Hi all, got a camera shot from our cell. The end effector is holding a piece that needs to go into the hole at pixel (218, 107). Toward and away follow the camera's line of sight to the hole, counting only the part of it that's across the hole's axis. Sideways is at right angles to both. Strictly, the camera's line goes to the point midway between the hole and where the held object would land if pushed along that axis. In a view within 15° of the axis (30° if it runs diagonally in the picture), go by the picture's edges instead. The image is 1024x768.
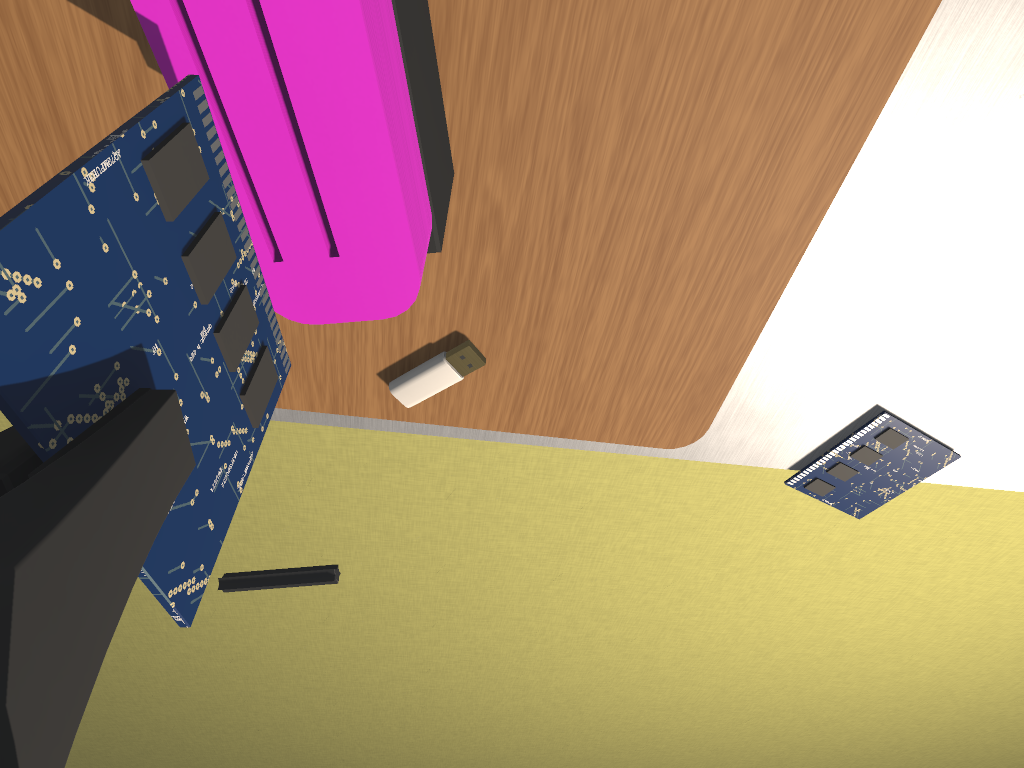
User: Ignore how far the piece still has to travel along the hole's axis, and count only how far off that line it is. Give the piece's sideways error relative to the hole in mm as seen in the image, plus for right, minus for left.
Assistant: +18.0 mm
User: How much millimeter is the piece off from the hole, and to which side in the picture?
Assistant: 18.0 mm to the right
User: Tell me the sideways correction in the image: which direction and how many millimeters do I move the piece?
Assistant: Left, 18.0 mm
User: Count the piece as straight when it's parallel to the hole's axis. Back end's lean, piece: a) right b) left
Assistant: a
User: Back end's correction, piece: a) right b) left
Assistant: b
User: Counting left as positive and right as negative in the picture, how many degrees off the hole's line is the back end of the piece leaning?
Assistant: -2°
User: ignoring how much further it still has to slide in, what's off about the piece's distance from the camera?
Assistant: it's too far
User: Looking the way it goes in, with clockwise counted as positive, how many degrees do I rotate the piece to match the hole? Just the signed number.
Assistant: -6
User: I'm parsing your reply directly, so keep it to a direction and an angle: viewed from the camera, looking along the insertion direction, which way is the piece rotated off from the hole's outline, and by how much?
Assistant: clockwise 6°
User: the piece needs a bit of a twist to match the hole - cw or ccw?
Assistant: ccw
